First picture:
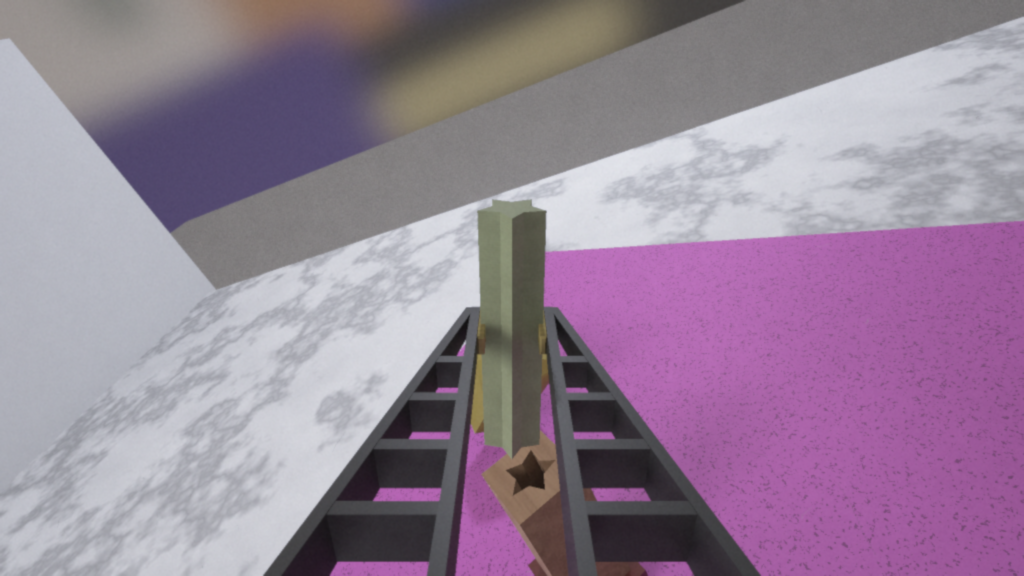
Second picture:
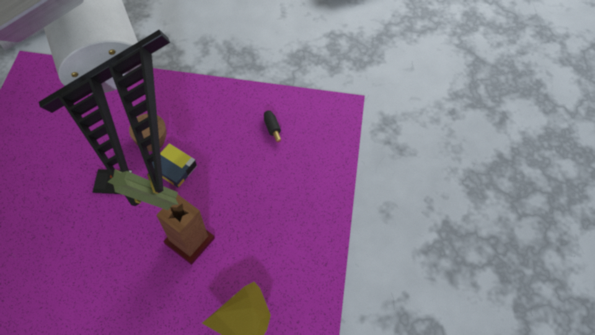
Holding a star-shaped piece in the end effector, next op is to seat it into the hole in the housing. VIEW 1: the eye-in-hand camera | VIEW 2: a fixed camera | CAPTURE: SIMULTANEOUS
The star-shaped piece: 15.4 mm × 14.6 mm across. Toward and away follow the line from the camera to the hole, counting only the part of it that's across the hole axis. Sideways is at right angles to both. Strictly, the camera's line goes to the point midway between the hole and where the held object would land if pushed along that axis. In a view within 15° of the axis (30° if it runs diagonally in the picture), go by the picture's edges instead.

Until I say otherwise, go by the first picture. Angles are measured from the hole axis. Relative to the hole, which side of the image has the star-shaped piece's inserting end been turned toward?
Left
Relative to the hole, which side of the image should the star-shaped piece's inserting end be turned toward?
Right
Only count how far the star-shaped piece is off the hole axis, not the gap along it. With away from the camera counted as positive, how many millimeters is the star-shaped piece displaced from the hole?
-3.4 mm
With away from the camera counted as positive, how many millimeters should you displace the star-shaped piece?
3.4 mm
